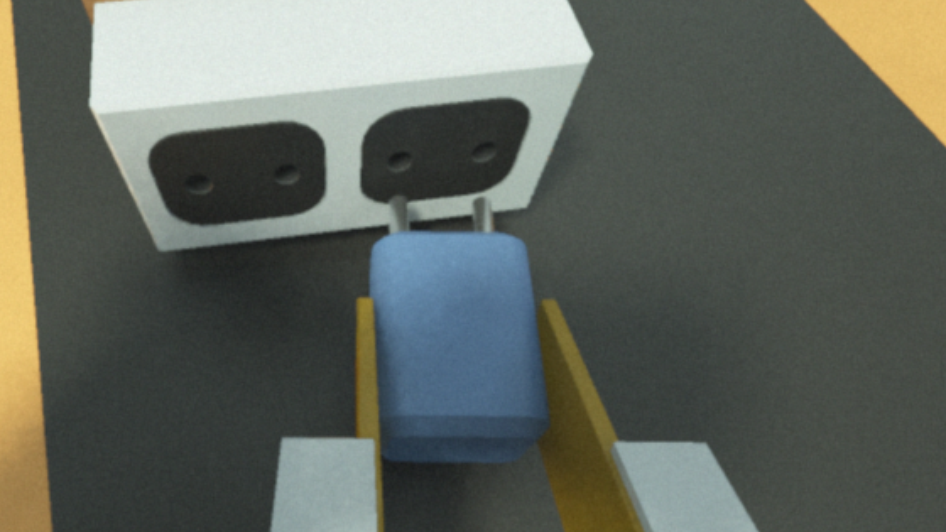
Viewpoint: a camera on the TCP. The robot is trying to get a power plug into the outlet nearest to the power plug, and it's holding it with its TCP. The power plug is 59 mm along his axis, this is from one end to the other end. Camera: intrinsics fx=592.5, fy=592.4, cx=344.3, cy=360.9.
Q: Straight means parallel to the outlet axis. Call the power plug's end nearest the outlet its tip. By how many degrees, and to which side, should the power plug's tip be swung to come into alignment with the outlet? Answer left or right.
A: 9 degrees, left
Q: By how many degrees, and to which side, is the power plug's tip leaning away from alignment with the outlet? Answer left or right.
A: 9 degrees, right
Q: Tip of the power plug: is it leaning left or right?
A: Right.
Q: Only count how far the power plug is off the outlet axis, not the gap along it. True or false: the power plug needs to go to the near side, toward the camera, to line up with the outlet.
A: True
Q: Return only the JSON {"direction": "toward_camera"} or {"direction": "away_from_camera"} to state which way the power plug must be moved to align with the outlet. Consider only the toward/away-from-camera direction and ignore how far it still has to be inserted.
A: {"direction": "toward_camera"}
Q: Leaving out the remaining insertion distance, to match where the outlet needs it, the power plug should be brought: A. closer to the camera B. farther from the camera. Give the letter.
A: A
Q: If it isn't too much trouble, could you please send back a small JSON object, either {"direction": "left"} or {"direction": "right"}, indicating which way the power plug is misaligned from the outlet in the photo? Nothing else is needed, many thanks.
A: {"direction": "left"}
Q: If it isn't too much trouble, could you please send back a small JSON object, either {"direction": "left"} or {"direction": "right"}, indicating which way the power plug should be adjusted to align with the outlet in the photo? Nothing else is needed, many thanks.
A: {"direction": "right"}
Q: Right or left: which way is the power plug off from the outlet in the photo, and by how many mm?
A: Left, 3 mm
